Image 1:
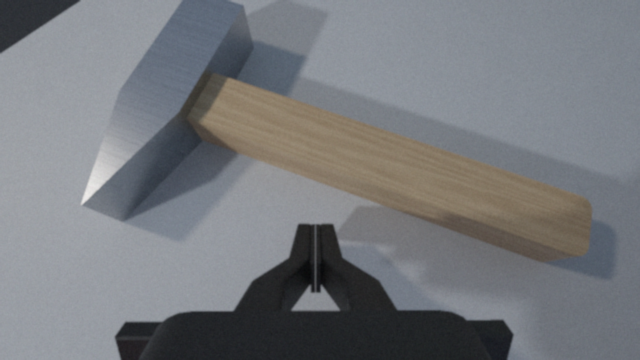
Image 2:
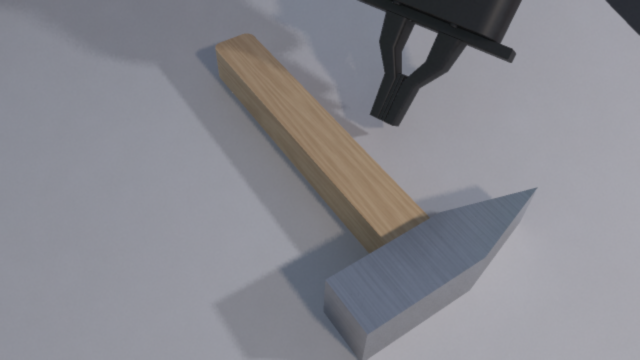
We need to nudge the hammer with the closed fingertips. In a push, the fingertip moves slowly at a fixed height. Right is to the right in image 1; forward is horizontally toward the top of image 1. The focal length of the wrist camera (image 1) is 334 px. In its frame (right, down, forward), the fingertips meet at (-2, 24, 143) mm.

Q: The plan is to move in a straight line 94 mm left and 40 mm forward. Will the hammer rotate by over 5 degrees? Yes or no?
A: Yes

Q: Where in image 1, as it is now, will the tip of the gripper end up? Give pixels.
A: (113, 151)

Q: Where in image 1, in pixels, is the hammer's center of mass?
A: (199, 94)

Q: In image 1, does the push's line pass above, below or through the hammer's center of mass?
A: Below it
